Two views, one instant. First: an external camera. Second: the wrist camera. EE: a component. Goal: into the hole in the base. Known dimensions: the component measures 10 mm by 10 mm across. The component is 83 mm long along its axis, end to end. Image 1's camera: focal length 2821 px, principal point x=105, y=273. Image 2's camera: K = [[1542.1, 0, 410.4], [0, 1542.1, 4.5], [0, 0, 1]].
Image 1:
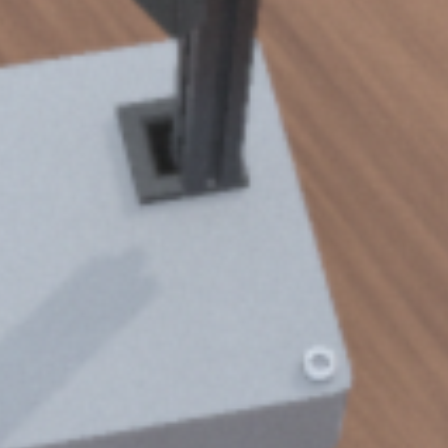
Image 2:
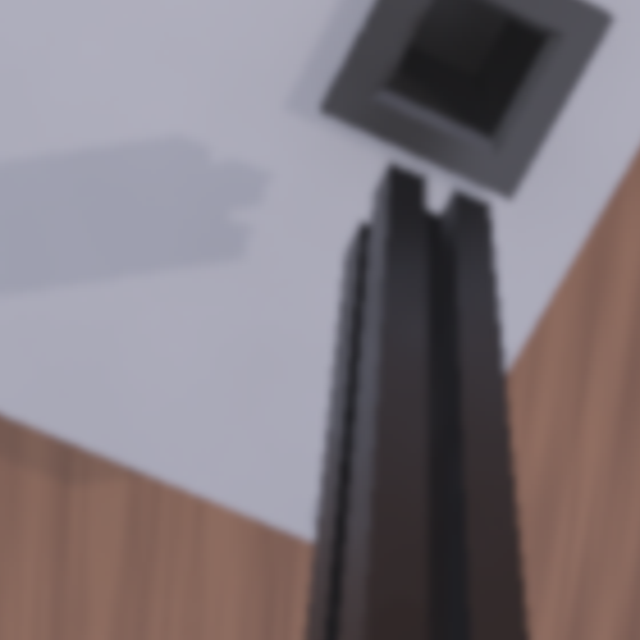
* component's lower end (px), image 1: x=204, y=169
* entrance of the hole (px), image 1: x=182, y=142
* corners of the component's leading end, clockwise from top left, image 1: x=170, y=151, x=223, y=139, x=239, y=187, x=185, y=199
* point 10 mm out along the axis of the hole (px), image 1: x=185, y=112
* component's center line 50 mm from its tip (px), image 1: x=217, y=25
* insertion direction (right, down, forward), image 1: [-0.02, 0.50, 0.87]
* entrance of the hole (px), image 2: x=467, y=66
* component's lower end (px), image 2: x=417, y=228
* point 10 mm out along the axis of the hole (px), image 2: x=476, y=102
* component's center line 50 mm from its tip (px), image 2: x=412, y=615
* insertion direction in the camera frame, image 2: [-0.04, -0.28, 0.96]
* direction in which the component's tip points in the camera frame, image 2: [0.01, -0.32, 0.95]
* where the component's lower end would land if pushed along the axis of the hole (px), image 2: x=412, y=182
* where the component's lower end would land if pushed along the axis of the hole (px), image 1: x=201, y=200
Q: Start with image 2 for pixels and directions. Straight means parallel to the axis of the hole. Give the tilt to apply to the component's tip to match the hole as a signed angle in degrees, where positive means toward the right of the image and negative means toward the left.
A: -3°
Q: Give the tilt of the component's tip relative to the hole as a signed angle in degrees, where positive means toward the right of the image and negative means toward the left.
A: +3°
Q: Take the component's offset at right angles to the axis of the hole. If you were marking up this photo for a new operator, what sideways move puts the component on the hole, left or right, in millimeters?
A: Right, 7 mm
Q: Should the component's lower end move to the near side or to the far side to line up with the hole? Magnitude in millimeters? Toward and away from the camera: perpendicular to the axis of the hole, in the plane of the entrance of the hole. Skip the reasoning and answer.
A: near side, 11 mm
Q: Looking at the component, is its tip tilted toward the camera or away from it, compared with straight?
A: toward
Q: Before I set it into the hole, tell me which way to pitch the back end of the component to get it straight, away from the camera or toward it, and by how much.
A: Toward the camera by 2°
